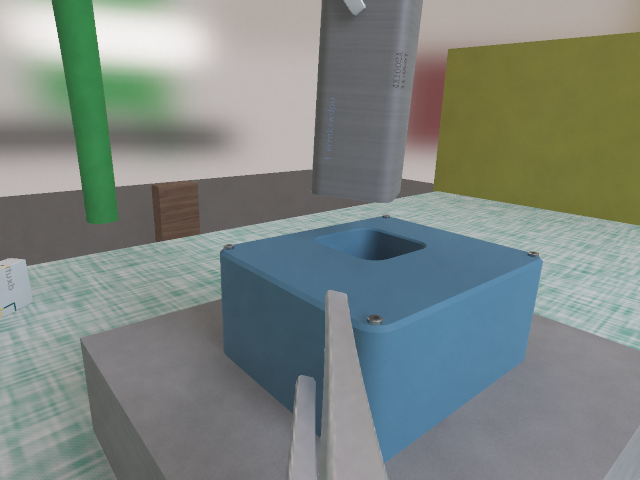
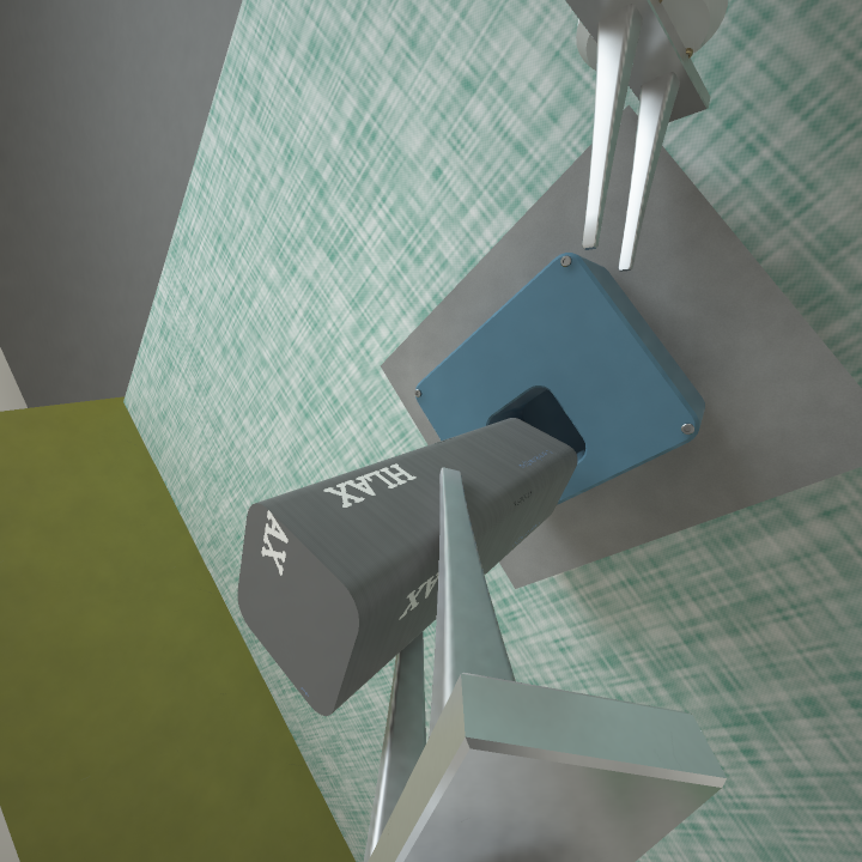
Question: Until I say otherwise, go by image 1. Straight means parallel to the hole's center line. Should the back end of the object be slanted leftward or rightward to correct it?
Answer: It should be slanted leftward.
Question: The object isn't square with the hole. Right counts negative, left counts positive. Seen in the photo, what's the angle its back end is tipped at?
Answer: -2°
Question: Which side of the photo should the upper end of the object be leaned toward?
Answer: The left.
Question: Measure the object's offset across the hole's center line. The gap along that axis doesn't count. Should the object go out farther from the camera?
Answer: No
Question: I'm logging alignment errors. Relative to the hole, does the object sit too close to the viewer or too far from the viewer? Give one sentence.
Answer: It sits too far from the viewer.
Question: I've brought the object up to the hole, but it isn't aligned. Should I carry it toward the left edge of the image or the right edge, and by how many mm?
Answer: The right edge, 8 mm
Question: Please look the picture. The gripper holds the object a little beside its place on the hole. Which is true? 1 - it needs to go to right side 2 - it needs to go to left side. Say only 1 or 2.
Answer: 1
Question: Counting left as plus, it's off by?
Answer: 8 mm
